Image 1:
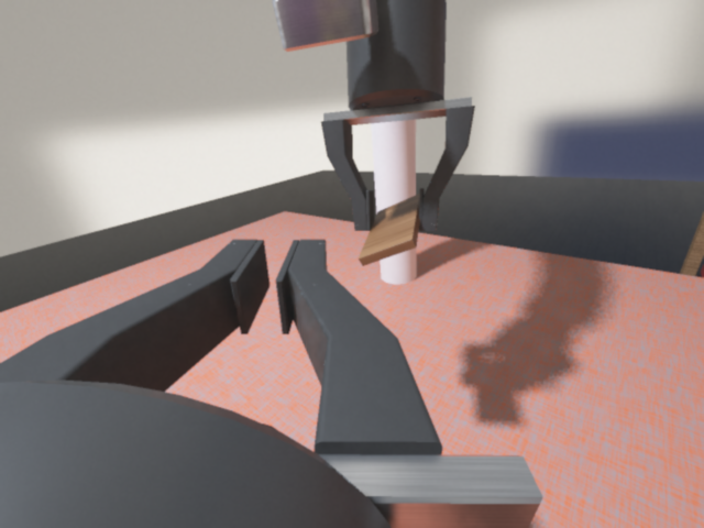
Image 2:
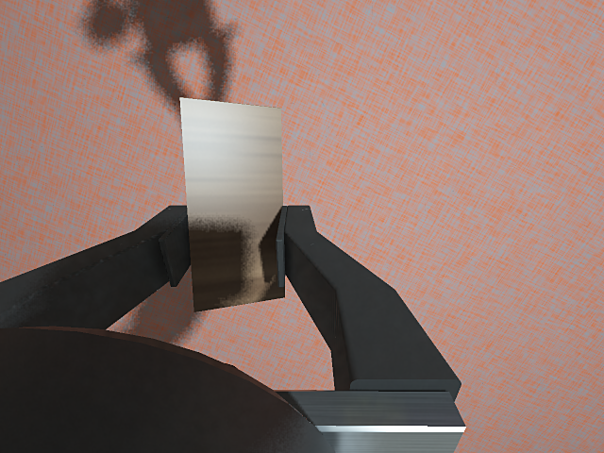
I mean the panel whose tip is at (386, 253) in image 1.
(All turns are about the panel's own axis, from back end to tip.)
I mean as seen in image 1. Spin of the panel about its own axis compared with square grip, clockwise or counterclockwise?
counterclockwise
